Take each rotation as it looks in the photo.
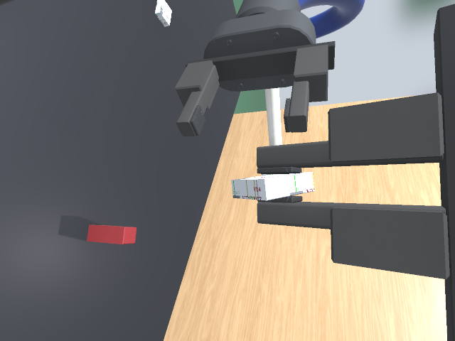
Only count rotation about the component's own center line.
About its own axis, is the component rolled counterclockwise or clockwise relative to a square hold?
Counterclockwise
